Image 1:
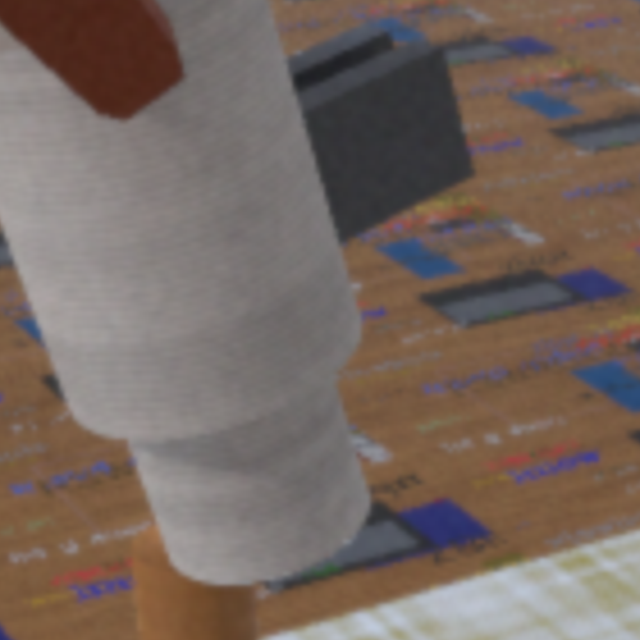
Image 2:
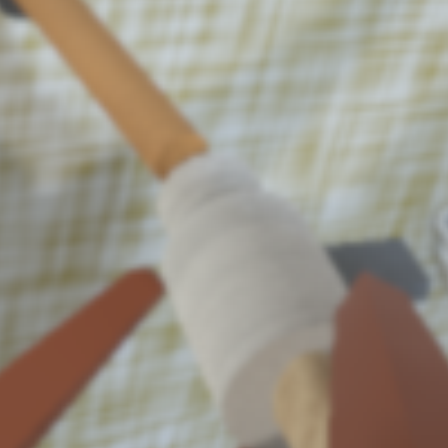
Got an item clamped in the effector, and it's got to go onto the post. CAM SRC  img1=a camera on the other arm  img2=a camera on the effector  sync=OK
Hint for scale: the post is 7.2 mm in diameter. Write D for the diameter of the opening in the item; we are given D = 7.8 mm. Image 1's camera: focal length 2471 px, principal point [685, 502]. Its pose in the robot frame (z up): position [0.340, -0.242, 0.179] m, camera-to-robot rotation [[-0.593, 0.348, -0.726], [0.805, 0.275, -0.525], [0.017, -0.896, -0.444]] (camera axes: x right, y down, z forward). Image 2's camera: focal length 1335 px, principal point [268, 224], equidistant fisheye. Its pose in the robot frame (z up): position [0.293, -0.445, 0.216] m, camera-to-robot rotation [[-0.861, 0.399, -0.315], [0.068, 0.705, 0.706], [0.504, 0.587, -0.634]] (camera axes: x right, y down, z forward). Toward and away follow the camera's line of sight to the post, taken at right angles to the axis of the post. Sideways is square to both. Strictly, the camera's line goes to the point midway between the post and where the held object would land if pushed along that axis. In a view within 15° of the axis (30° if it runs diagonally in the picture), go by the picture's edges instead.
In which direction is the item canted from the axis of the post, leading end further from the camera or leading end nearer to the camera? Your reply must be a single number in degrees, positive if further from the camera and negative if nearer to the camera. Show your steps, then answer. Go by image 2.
If it were straight, the item would be seen about 48° from end-on
It's seen about 39° from end-on
Its rear end leans 48 - 39 = 9° nearer to the camera, so its leading end points further from the camera
Final answer: 9
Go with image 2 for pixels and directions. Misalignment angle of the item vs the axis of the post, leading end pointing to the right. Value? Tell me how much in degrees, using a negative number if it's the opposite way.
8
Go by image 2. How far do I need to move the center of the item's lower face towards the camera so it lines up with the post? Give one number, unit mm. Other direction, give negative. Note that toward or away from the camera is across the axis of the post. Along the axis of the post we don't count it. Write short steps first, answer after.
Image 2: leading end at [207, 195], post at [181, 160]
Image 1: leading end at [270, 528], post at [191, 543]
Let g be the gap along the axis, d the offset away from image 2's camera, and s the offset to the right in image 2
s ≈ -0.3 mm
In image 2 it looks 5.1 mm out along the axis: 0.72 g + 0.69 d = 5.1
In image 1 it looks 0.5 mm out along the axis: 0.89 g - 0.2 d + 0.41 s = 0.5
Solving: g = 1.9 mm, d = 5.4 mm
Final answer: 5.4
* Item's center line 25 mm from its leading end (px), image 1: [145, 146]
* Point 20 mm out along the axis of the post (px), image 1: [165, 229]
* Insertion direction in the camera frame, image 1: [-0.02, 0.90, 0.44]
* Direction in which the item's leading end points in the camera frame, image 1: [0.18, 0.83, 0.52]
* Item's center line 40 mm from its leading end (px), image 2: [325, 432]
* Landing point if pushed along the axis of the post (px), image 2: [199, 186]
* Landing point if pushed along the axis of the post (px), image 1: [272, 556]
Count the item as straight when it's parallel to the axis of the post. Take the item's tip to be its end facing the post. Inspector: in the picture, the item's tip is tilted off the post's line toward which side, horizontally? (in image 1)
Right
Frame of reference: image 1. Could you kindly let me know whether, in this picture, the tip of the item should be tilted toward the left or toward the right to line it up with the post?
The tip should be tilted toward the left.
